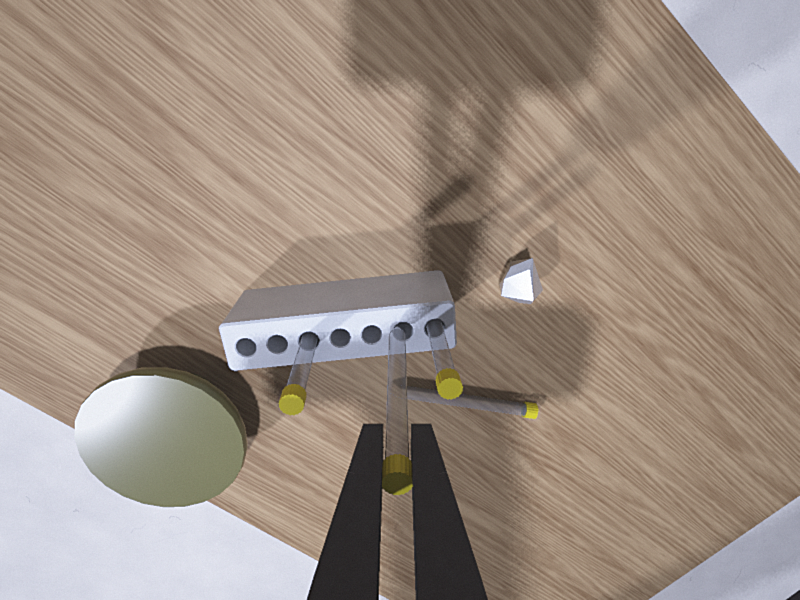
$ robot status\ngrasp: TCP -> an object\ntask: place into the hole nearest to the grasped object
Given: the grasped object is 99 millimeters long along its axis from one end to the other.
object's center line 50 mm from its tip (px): (397, 389)
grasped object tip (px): (397, 328)
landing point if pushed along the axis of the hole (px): (396, 326)
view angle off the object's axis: 29.8 degrees
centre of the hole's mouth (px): (403, 331)
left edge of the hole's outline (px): (393, 332)

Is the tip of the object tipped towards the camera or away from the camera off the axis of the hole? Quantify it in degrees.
towards, 3.3 degrees

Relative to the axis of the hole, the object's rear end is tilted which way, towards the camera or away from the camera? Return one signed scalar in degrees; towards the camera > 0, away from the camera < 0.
-3.3

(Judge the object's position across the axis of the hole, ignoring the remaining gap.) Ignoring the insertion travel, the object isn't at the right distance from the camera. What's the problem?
It's too close to the camera.
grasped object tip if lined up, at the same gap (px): (403, 333)

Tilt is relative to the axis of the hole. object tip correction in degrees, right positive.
-2.6

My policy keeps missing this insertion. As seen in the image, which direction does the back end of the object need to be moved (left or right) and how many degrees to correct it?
Right, 2.6 degrees
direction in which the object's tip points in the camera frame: [0.00, -0.44, 0.90]
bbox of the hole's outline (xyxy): [393, 322, 413, 340]
